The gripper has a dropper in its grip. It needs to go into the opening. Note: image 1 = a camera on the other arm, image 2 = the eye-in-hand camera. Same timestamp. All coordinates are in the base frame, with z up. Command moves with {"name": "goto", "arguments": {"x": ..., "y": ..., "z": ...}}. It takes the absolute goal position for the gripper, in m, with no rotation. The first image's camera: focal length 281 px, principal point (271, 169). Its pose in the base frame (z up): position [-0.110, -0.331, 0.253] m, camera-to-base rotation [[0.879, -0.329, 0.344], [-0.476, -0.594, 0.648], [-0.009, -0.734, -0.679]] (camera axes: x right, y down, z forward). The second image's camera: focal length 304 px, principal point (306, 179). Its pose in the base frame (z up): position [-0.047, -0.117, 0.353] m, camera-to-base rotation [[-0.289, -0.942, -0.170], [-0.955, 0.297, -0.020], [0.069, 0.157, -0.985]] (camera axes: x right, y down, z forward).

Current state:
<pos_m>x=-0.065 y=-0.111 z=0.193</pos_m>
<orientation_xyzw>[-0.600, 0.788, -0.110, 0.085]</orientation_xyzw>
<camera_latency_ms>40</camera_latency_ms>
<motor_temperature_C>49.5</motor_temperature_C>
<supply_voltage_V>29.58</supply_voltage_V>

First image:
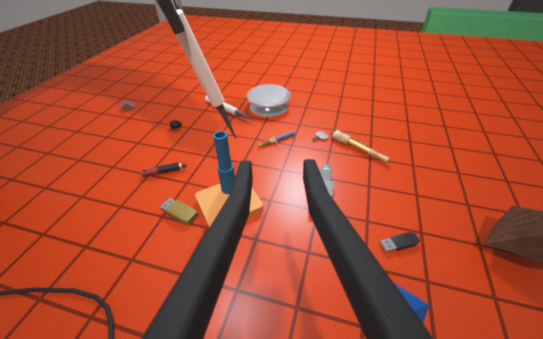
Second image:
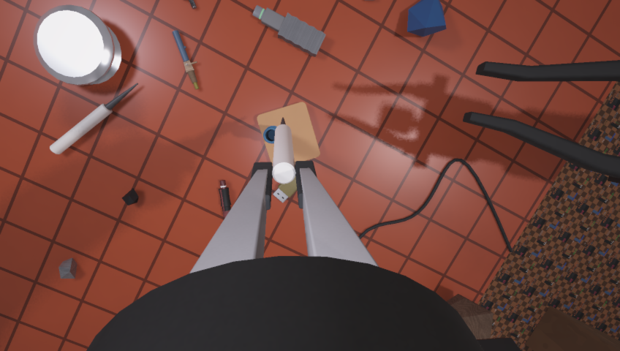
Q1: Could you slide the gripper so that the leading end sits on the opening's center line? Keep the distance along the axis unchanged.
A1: {"name": "goto", "arguments": {"x": -0.076, "y": -0.097, "z": 0.193}}
